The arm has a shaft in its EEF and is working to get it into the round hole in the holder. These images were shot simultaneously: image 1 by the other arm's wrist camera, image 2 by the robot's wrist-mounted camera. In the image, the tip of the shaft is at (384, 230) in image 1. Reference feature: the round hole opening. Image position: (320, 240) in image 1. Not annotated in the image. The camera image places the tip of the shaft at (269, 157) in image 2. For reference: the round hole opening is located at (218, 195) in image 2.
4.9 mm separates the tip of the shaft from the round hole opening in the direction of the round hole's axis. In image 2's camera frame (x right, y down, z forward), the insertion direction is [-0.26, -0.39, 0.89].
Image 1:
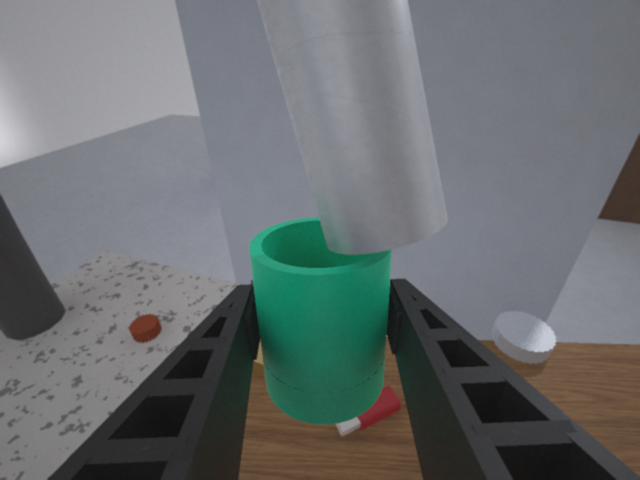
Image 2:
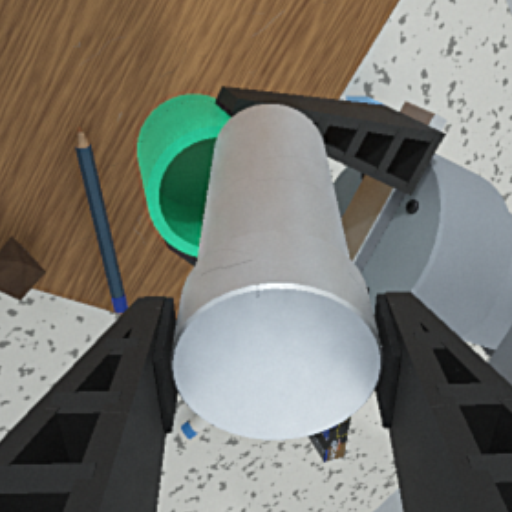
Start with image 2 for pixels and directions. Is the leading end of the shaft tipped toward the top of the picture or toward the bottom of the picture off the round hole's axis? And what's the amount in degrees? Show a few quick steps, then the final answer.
Leading end at (269, 157)
50 mm back along its center line: (273, 266)
If it were straight, that would be at (335, 228)
The difference has a component of 35.7 px toward the bottom of the picture
At about 4.73 px/mm, that's 35.7 / 4.73 = 7.5 mm
Its tail end leans asin(7.5 / 50) = 9° that way, so its leading end points toward the top of the picture
Answer: Up, 9°
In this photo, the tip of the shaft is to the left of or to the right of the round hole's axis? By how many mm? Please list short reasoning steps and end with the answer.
Leading end at (269, 157), round hole at (218, 195)
Gap along the axis ≈ 4.9 mm
Pushed straight in, it lands at (265, 152)
Its miss has a component of 48.0 px to the right
Scale that way ≈ 3.61 px/mm
Offset = 48.0 / 3.61 = 13.3 mm
Answer: Right, 13.3 mm
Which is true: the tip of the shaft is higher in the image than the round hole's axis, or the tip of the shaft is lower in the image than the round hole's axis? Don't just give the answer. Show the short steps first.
Leading end at (269, 157), round hole at (218, 195)
Gap along the axis ≈ 4.9 mm
Pushed straight in, it lands at (265, 152)
Its miss has a component of 38.7 px toward the top of the picture
Scale that way ≈ 3.52 px/mm
Offset = 38.7 / 3.52 = 11.0 mm
Answer: Higher
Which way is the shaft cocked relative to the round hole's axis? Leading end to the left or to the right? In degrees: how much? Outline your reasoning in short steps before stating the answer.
Leading end at (269, 157)
50 mm back along its center line: (273, 266)
If it were straight, that would be at (335, 228)
The difference has a component of 58.4 px to the left
At about 5.0 px/mm, that's 58.4 / 5.0 = 11.7 mm
Its tail end leans asin(11.7 / 50) = 14° that way, so its leading end points to the right
Answer: Right, 14°
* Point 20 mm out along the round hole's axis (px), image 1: (318, 166)
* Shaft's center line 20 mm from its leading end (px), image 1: (365, 150)
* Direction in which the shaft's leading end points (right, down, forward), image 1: [0.27, 0.93, 0.25]
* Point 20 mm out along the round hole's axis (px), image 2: (232, 221)
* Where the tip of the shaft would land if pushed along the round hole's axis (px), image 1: (383, 248)
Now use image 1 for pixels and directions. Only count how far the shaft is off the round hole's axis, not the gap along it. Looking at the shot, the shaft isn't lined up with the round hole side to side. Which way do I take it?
Left
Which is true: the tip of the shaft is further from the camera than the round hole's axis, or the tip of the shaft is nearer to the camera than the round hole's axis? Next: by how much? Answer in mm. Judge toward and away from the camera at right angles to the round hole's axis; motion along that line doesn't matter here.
Nearer, 4.9 mm
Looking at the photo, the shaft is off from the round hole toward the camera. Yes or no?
Yes
